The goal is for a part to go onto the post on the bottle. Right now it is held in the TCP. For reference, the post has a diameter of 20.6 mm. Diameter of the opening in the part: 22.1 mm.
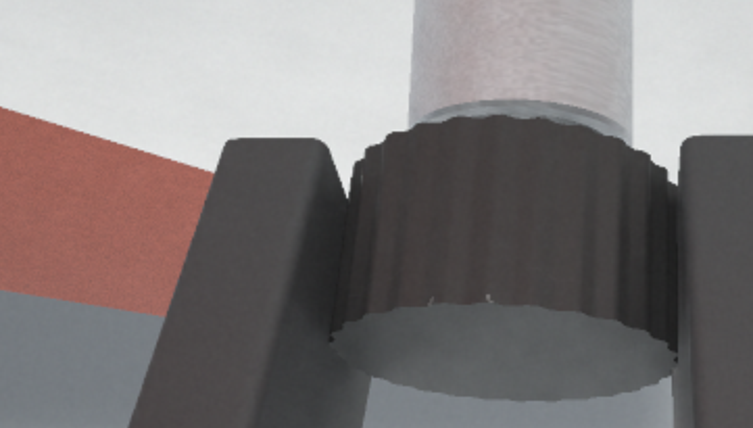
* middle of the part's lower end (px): [516, 199]
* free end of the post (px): [520, 149]
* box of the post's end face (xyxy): [411, 106, 628, 183]
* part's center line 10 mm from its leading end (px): [509, 308]
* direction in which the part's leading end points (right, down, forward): [0.03, -0.94, 0.35]
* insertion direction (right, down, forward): [0.01, -0.98, 0.21]

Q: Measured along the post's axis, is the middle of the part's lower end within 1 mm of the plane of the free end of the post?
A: no
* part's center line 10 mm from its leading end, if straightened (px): [513, 313]
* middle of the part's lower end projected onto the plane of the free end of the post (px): [517, 135]

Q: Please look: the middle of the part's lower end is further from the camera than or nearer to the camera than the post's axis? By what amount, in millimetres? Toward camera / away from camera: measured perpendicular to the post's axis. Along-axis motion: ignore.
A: nearer, 3.4 mm

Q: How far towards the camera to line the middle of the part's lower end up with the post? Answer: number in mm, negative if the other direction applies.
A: -3.4

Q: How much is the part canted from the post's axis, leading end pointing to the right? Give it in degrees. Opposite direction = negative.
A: +2

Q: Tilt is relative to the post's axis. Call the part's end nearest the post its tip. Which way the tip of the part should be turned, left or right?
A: It should be turned to the left.

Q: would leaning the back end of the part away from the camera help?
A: yes

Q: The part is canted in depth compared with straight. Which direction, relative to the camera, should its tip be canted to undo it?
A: Toward the camera
